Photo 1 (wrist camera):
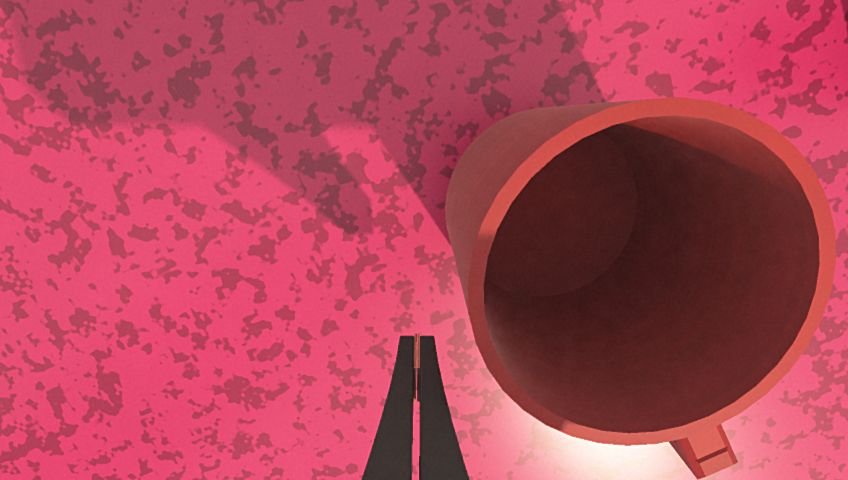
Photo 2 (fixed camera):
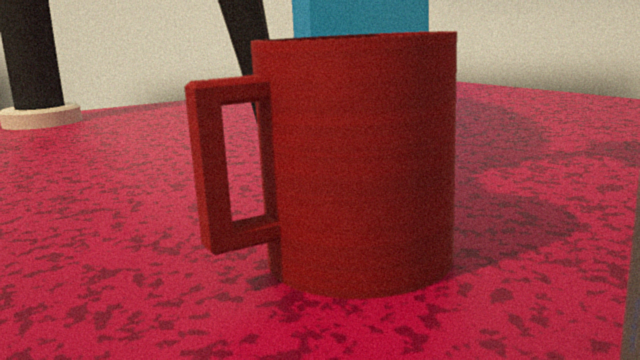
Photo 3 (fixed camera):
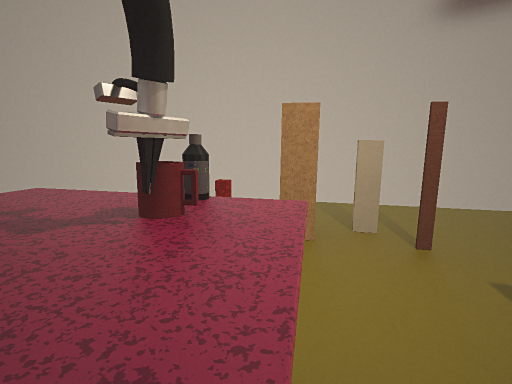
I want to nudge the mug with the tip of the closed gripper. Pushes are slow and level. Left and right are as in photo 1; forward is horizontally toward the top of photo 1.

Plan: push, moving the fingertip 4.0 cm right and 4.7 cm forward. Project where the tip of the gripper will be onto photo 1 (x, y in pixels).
(548, 209)

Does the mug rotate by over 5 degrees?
Yes

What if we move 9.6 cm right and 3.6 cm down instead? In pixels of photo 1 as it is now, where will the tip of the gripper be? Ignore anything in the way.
(654, 307)

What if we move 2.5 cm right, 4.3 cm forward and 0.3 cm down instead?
(496, 218)

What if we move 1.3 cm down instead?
(417, 332)

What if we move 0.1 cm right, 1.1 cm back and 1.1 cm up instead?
(418, 399)

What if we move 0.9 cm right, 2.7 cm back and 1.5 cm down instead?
(441, 395)
